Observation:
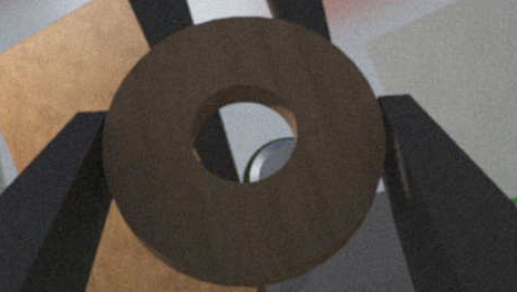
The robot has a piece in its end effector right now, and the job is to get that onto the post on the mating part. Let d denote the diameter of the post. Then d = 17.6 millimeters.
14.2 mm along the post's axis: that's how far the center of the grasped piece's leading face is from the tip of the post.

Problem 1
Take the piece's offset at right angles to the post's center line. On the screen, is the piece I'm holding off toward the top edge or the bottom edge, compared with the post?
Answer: top
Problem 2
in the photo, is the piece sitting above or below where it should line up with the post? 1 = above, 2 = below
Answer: 1
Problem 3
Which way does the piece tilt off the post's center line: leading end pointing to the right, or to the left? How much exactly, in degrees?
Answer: Left, 2 deg
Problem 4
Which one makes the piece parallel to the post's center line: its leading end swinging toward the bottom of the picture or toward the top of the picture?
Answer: Up
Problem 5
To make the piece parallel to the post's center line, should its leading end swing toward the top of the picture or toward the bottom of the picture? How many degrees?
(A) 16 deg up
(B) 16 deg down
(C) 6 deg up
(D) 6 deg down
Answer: A
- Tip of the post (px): (289, 177)
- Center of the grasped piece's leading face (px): (244, 148)
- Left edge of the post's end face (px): (258, 177)
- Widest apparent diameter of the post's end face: 62 px
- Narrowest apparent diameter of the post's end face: 60 px
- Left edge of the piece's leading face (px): (110, 147)
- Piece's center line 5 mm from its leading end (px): (244, 137)
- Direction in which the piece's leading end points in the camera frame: [0.02, 0.56, 0.83]
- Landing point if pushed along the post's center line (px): (249, 157)
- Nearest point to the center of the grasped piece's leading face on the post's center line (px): (288, 170)
